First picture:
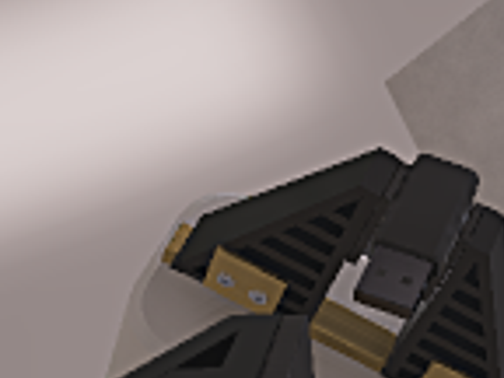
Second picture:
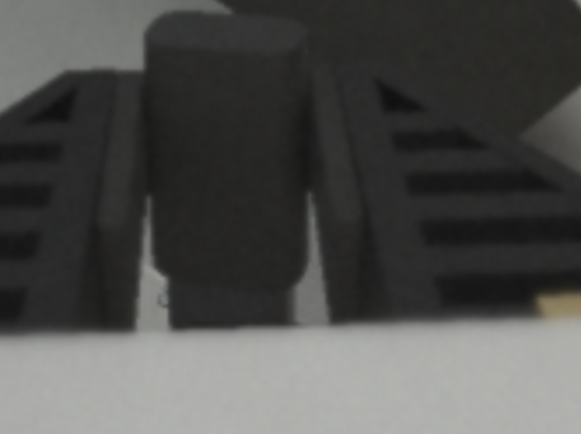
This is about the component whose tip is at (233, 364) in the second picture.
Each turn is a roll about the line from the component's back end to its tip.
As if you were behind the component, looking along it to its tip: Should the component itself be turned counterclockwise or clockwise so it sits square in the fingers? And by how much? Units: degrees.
counterclockwise, 15°
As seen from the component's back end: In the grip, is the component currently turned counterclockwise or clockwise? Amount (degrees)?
clockwise, 15°
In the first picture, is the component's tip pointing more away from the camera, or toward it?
toward
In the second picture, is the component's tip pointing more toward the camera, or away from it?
away
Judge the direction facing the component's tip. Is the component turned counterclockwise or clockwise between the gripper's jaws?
counterclockwise
